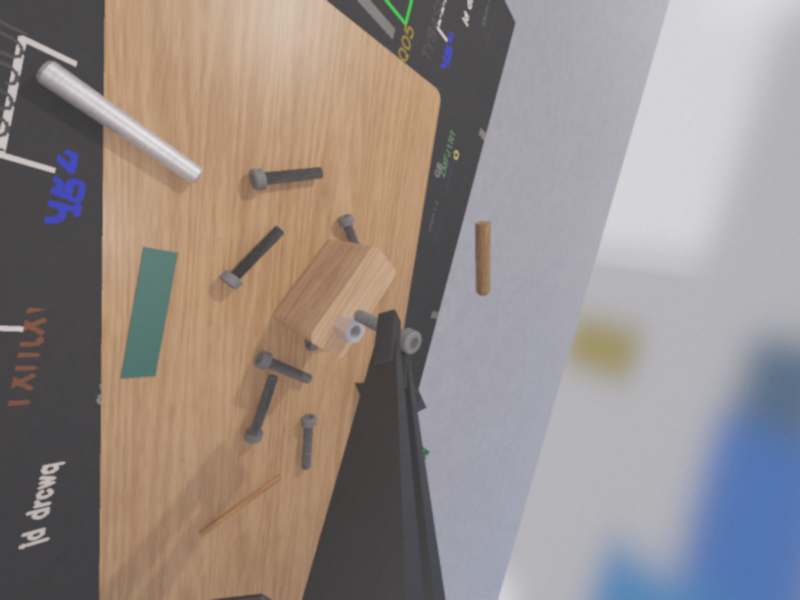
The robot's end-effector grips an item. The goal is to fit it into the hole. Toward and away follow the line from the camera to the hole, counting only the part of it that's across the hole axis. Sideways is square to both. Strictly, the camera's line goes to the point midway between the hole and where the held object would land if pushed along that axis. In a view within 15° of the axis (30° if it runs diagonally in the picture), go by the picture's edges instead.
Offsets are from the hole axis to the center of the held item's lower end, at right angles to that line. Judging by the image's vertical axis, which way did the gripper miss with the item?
Up
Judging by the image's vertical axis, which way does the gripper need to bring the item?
Down
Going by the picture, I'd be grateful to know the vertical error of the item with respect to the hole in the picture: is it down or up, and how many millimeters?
Up, 10 mm
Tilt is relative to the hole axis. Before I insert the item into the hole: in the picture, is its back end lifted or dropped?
Dropped
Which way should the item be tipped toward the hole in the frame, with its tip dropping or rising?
dropping
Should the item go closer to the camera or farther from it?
Farther
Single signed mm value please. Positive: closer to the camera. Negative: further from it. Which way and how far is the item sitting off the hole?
5
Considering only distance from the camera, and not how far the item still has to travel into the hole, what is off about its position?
It is too close to the camera
